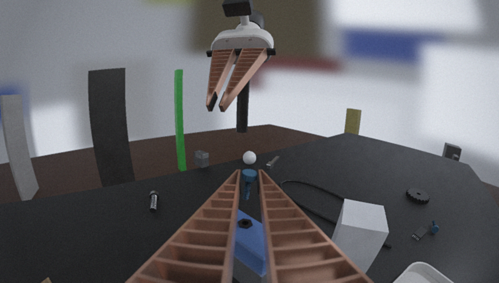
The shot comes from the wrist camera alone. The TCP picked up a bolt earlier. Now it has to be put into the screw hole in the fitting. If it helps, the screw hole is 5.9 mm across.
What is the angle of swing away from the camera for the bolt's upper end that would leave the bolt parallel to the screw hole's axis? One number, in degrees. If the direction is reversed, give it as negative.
+4

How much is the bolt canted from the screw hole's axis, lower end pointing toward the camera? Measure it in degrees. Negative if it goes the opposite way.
-4

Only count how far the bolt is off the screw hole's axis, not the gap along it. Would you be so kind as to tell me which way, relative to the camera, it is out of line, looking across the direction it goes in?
Away from the camera

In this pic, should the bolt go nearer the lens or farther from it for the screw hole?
Nearer

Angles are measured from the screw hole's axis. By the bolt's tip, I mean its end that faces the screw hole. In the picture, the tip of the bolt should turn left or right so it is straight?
right

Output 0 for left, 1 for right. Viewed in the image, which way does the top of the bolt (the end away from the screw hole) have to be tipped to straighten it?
0

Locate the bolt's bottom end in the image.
(245, 198)

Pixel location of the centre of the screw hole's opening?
(245, 222)

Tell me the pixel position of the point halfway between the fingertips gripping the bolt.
(249, 175)

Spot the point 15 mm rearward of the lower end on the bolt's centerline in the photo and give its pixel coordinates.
(248, 182)

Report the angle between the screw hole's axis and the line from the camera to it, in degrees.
50 deg

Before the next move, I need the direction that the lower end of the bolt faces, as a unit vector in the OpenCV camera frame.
[-0.14, 0.94, 0.32]

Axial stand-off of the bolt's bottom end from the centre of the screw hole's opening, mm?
18 mm

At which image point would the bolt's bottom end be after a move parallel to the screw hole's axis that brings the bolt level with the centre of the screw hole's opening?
(245, 215)

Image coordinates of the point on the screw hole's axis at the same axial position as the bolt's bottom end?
(245, 205)
